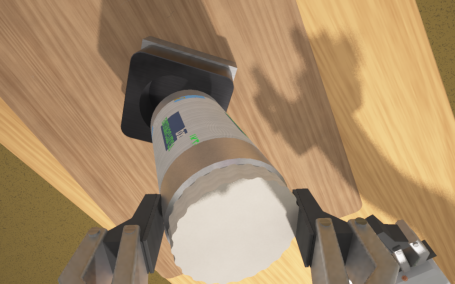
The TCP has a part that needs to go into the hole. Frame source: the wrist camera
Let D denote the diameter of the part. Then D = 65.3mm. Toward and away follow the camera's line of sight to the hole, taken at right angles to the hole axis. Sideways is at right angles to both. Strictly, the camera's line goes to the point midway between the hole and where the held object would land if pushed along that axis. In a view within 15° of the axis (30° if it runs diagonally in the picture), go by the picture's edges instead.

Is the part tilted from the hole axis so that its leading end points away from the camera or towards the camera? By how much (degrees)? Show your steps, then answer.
Leading end at (188, 125)
50 mm back along its center line: (199, 149)
If it were straight, that would be at (181, 152)
The difference has a component of 6.9 px towards the camera
At about 1.2 px/mm, that's 6.9 / 1.2 = 5.8 mm
Its rear end leans asin(5.8 / 50) = 7° that way, so its leading end points away from the camera
=> away, 7 degrees

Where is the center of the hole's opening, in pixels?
(173, 108)

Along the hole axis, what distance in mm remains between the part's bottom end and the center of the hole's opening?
Can't tell exactly at this size: probably 13 to 43 mm. A closer look would settle it.

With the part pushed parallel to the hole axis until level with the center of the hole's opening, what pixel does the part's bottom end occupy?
(192, 111)
